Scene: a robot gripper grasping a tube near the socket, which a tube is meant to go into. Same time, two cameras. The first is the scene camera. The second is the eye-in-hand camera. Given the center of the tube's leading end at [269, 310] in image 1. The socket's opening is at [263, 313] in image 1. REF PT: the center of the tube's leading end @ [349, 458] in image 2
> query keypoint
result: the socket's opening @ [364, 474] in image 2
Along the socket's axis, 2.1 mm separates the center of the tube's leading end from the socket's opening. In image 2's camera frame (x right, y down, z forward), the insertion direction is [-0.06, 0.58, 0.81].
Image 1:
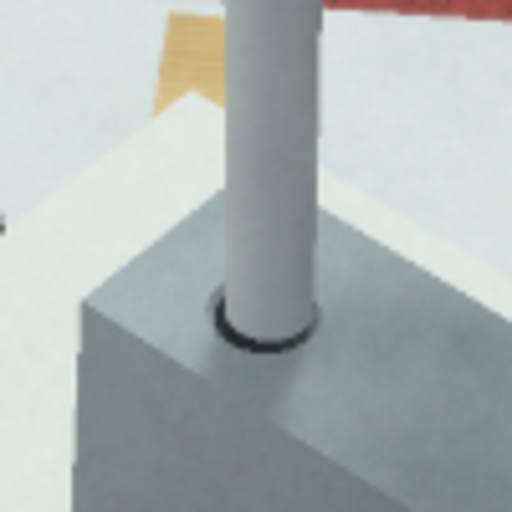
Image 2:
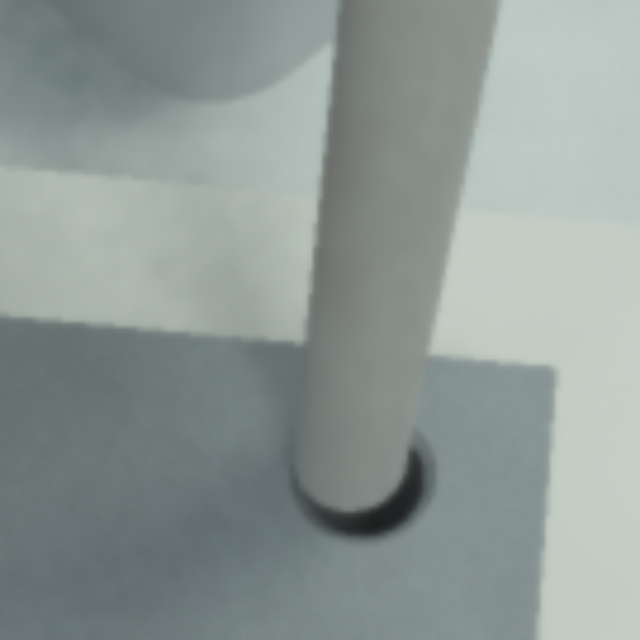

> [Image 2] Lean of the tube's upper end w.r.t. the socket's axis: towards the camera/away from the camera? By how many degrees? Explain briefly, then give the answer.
If it were straight, the tube would be seen about 25° from end-on
It's seen about 25° from end-on
Its upper end leans 25 - 25 = 0°
Answer: 0 degrees

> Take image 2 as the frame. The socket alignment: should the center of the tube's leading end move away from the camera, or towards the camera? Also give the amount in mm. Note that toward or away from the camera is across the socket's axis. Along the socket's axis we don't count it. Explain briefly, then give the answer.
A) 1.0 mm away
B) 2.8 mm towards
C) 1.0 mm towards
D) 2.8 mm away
Image 2: tip at [349, 458], socket at [364, 474]
Image 1: tip at [269, 310], socket at [263, 313]
Let g be the gap along the axis, d the offset away from image 2's camera, and s the offset to the right in image 2
s ≈ -1.4 mm
In image 2 it looks 1.7 mm out along the axis: 0.41 g + 0.91 d + 0.01 s = 1.7
In image 1 it looks 0.4 mm out along the axis: 0.71 g - 0.63 d + 0.32 s = 0.4
Solving: g = 2.0 mm, d = 1.0 mm
Answer: C

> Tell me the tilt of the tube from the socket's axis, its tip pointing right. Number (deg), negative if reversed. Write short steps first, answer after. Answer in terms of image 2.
Tip at [349, 458]
50 mm back along its center line: [388, 202]
If it were straight, that would be at [342, 197]
The difference has a component of 46.8 px right
At about 12.21 px/mm, that's 46.8 / 12.21 = 3.8 mm
Its upper end leans asin(3.8 / 50) = 4° that way, so its tip points left
Answer: -4
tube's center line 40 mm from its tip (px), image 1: [273, 65]
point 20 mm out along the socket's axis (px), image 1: [274, 200]
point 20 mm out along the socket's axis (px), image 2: [362, 385]
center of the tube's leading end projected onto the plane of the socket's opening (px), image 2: [350, 466]
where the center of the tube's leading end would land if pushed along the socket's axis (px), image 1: [268, 321]
